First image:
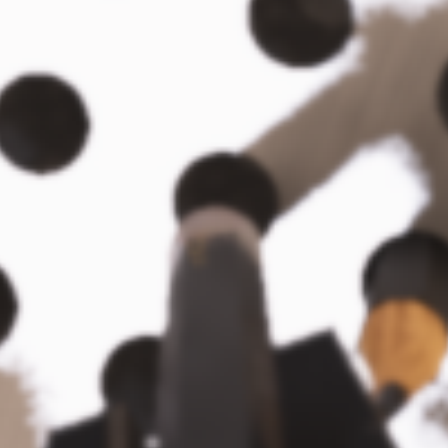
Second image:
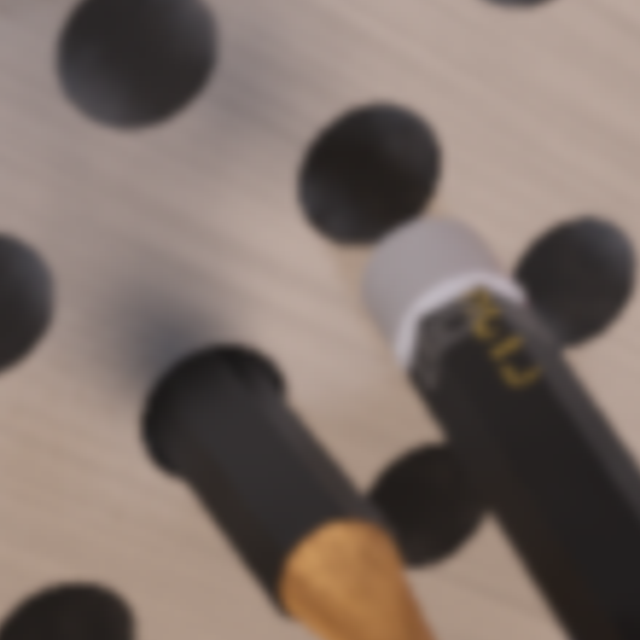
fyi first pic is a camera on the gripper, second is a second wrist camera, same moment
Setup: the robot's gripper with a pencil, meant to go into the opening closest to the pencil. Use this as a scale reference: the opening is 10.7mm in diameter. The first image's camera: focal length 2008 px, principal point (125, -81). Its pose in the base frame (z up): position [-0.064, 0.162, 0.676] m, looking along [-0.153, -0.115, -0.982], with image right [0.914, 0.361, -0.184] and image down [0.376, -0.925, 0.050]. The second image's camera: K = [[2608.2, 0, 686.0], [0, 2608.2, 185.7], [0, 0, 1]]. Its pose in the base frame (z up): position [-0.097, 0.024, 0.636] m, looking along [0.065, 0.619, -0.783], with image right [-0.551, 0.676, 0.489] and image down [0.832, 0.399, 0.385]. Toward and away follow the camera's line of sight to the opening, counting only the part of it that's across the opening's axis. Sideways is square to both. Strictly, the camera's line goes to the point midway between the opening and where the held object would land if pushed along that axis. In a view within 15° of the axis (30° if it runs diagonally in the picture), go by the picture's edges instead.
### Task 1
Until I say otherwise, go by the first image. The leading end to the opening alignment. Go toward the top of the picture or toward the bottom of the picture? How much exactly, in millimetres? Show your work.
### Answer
Leading end at (215, 253), opening at (224, 203)
Gap along the axis ≈ 13.1 mm
Pushed straight in, it lands at (234, 224)
Its miss has a component of 21.0 px toward the bottom of the picture
Scale that way ≈ 10.4 px/mm
Offset = 21.0 / 10.4 = 2.0 mm
Answer: up, 2.0 mm
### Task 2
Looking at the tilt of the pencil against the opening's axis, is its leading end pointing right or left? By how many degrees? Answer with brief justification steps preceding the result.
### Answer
Leading end at (215, 253)
50 mm back along its center line: (219, 440)
If it were straight, that would be at (106, 419)
The difference has a component of 112.3 px right
At about 15.37 px/mm, that's 112.3 / 15.37 = 7.3 mm
Its back end leans asin(7.3 / 50) = 8° that way, so its leading end points left
Answer: left, 8°
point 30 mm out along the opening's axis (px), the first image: (173, 273)
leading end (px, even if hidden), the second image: (420, 267)
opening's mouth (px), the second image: (370, 175)
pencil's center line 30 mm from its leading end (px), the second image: (612, 562)
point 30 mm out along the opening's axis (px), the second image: (573, 372)
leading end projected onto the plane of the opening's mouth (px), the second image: (340, 187)
